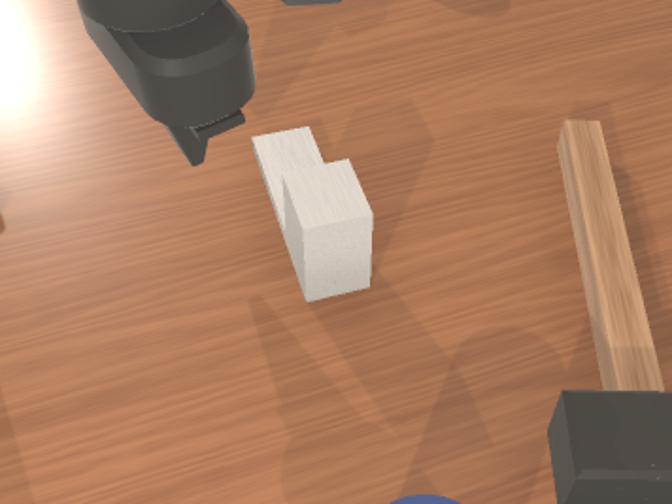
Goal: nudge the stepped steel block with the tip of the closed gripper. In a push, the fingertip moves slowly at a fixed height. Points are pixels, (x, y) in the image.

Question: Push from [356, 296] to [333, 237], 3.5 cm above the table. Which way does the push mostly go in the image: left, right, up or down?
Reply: up

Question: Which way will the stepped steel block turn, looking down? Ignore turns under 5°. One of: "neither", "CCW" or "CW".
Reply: neither
